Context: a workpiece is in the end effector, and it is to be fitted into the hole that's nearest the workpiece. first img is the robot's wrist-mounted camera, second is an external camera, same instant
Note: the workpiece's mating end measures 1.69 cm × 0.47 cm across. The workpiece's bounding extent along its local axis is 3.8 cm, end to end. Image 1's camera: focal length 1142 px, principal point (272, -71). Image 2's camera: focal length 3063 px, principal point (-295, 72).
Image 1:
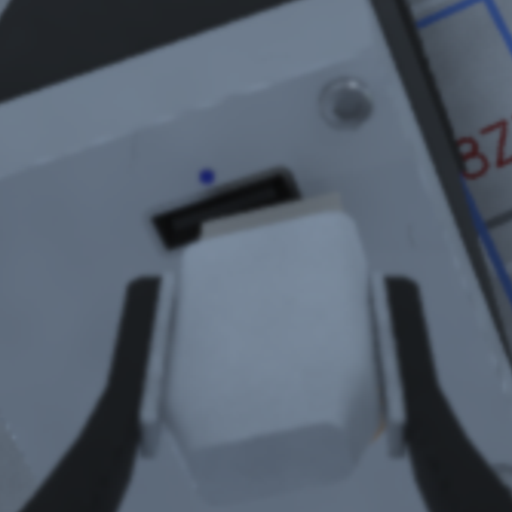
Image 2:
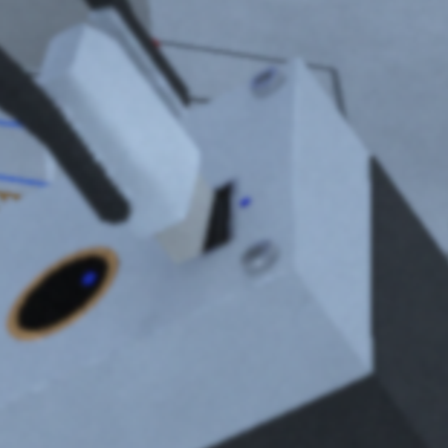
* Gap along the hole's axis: 3.1 mm
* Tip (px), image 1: (275, 222)
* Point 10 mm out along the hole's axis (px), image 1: (219, 259)
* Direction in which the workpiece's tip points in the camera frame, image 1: [0.01, -0.33, 0.94]
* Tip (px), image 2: (195, 229)
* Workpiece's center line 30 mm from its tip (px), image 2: (90, 91)
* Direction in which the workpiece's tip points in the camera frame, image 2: [0.60, 0.74, 0.30]
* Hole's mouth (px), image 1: (223, 212)
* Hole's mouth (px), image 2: (216, 217)
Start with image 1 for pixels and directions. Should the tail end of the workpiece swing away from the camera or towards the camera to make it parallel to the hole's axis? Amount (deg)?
Towards, 1°
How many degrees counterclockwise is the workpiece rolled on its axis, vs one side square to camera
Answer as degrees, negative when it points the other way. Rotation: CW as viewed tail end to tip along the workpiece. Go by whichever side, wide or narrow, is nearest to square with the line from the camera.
+16
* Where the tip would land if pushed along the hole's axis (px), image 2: (206, 243)
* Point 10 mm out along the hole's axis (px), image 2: (183, 172)
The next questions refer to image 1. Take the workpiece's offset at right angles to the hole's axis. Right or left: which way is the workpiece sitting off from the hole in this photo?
right
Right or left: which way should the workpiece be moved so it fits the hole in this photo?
left
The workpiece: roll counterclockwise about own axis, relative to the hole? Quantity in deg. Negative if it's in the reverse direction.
-5
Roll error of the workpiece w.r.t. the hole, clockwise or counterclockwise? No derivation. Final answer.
Clockwise
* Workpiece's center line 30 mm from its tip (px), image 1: (271, 399)
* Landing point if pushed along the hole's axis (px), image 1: (275, 208)
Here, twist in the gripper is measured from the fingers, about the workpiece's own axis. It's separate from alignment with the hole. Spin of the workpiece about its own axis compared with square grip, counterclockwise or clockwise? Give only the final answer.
Counterclockwise
